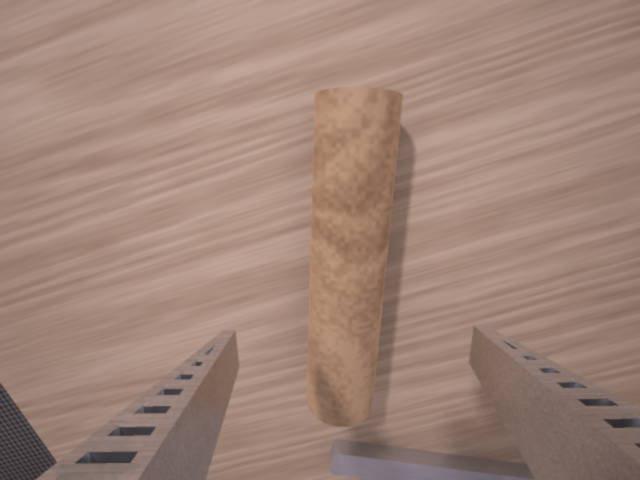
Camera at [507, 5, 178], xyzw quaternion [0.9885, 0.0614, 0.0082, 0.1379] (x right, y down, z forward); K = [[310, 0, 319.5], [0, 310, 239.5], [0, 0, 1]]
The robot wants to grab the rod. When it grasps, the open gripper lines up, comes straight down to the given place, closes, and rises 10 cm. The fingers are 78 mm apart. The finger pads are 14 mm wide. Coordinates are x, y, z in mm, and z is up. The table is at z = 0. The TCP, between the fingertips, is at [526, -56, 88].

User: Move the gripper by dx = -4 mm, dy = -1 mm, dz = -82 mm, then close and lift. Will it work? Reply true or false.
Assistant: true

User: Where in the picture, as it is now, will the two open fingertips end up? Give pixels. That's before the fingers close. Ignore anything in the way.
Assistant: [265, 265] and [398, 262]

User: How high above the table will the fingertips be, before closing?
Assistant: 6 mm

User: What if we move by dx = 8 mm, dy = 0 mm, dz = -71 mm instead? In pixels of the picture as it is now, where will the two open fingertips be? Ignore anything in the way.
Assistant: [285, 272] and [425, 269]

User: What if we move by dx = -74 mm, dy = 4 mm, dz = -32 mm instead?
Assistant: [82, 276] and [267, 272]
